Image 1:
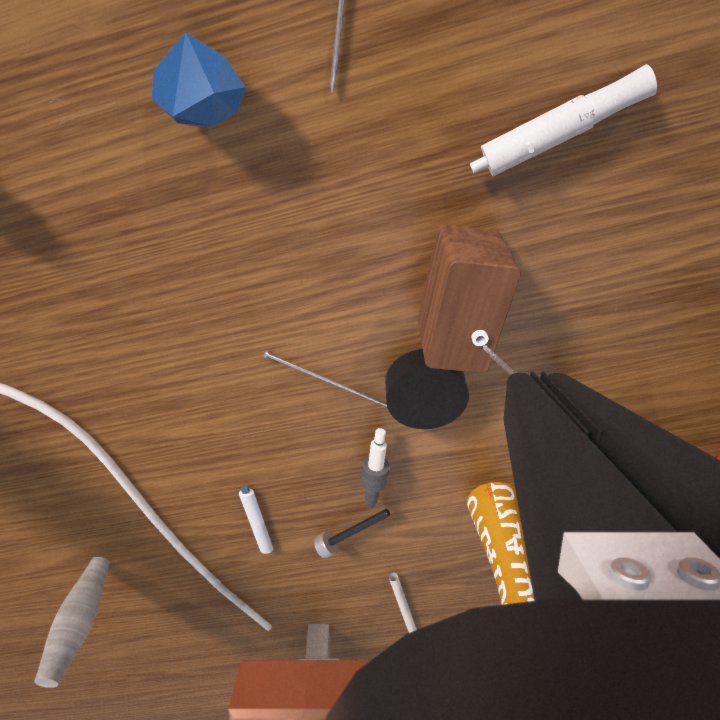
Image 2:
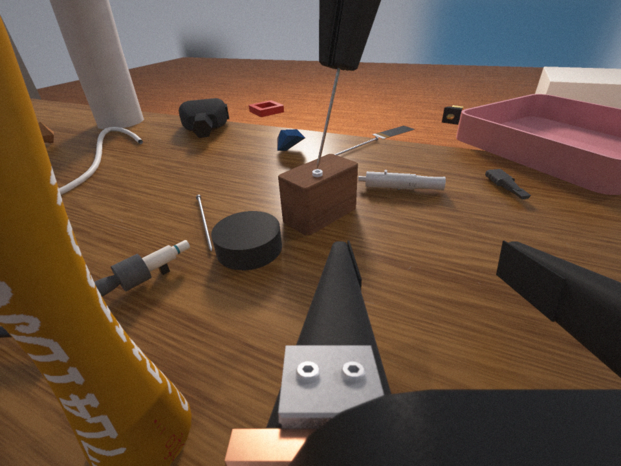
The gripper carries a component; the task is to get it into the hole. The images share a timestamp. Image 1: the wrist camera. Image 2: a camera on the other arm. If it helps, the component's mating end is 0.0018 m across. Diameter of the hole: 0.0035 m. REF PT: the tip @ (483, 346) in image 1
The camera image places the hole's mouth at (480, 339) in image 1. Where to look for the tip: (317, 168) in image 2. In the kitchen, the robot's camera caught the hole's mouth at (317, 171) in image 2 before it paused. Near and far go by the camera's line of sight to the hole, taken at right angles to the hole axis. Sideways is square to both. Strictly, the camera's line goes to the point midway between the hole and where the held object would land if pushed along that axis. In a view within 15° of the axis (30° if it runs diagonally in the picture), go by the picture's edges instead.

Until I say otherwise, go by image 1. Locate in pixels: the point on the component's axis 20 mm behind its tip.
(498, 359)

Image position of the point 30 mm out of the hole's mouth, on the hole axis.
(497, 389)

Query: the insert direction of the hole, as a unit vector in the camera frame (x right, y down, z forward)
[0.00, -0.60, 0.80]

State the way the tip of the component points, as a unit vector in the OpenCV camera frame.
[-0.02, -0.27, 0.96]

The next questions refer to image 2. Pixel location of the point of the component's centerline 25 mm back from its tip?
(326, 126)

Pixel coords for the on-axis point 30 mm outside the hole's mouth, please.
(315, 122)

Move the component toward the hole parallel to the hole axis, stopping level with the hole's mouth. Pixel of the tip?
(317, 172)

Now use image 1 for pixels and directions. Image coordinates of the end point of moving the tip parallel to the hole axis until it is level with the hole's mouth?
(482, 342)

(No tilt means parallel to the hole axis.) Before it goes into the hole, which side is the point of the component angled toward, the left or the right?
It's angled toward the left.

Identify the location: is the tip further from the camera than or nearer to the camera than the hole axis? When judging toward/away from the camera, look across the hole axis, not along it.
Further

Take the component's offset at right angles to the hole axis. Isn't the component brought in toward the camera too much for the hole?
No

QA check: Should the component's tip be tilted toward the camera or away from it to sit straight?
The tip should be tilted 19.3° toward the camera.

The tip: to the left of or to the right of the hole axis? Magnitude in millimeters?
0.3 mm right
